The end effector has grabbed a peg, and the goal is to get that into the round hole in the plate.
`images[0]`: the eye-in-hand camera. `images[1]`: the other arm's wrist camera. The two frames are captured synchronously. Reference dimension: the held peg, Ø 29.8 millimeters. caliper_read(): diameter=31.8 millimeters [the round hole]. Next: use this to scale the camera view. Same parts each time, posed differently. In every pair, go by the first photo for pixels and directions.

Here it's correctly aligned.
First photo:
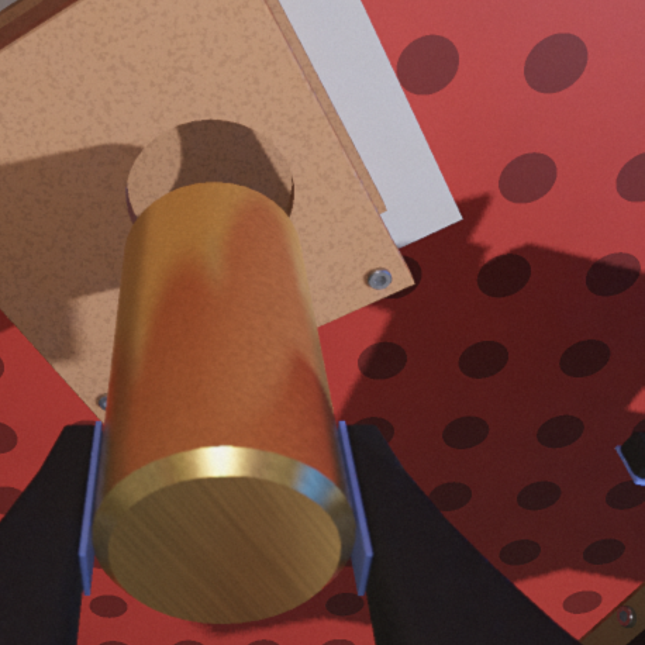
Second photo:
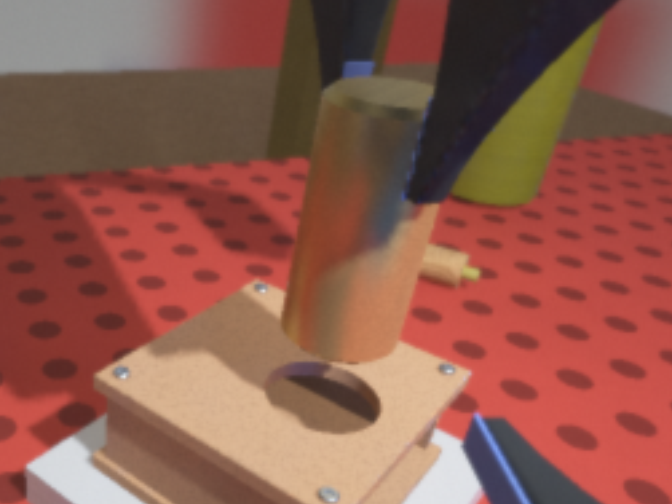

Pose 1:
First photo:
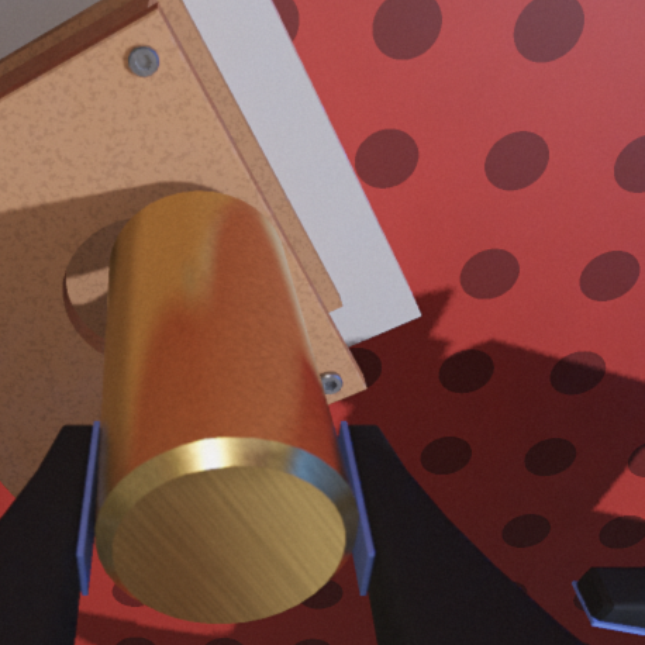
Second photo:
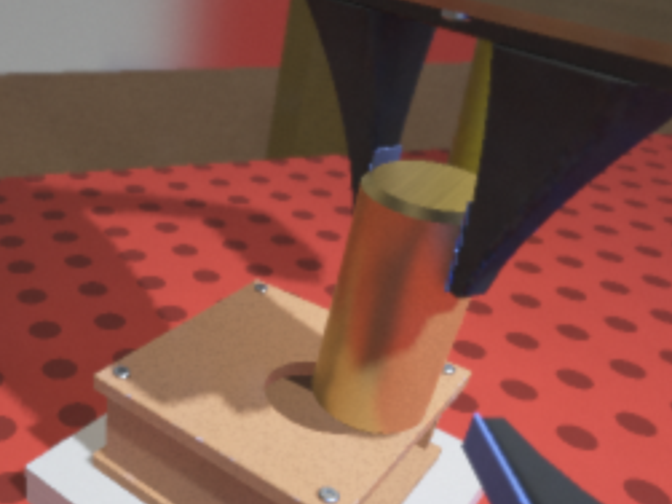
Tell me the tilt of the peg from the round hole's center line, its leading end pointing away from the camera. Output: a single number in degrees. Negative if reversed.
-1
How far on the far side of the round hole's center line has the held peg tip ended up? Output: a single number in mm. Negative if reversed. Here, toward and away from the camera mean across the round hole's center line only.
-8
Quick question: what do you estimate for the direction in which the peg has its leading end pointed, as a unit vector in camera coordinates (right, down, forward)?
[-0.05, -0.55, 0.83]
